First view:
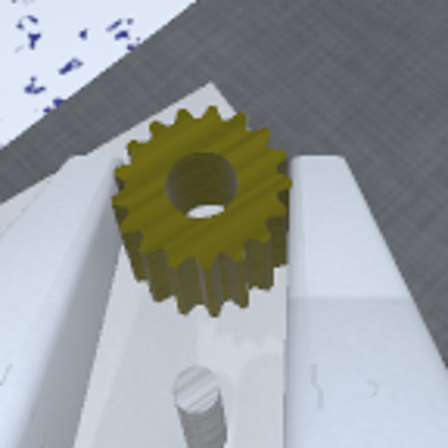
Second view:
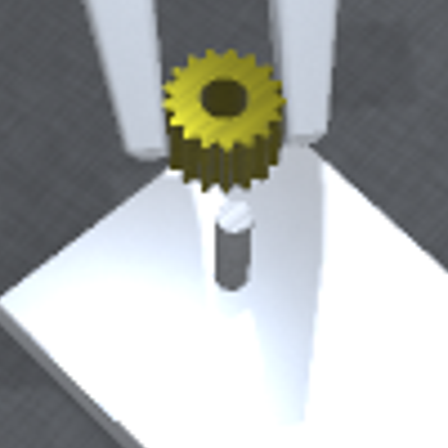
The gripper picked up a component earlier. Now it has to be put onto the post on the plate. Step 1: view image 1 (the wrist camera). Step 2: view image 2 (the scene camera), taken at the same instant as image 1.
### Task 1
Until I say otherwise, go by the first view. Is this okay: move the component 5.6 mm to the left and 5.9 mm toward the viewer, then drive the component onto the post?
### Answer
Yes. It's already straight, so go ahead.
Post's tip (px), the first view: (196, 389)
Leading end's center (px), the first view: (209, 235)
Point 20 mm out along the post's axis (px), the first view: (185, 340)
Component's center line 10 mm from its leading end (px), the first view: (204, 200)
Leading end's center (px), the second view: (222, 143)
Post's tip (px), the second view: (234, 216)
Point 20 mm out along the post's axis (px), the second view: (237, 160)
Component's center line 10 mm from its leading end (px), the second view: (223, 112)
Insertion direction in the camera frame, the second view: [-0.05, 0.50, 0.86]
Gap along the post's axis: 37.5 mm
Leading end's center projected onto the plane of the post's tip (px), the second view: (218, 249)
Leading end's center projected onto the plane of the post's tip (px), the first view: (225, 342)
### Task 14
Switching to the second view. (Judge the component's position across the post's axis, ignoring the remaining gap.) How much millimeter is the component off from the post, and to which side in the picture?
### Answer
2.8 mm to the left
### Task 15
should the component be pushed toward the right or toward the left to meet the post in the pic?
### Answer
toward the right
